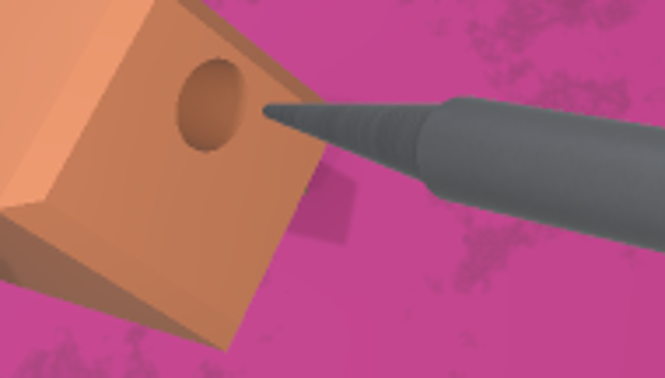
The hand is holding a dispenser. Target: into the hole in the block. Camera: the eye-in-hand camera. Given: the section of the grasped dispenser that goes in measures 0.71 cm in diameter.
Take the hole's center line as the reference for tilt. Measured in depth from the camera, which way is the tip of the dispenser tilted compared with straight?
Away from the camera
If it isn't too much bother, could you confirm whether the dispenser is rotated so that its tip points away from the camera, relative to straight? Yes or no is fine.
Yes
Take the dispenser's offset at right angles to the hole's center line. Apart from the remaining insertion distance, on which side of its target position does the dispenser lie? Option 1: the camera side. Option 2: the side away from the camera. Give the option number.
2
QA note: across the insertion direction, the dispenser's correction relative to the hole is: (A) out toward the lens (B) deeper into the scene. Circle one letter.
A
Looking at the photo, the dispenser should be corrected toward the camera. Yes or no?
Yes
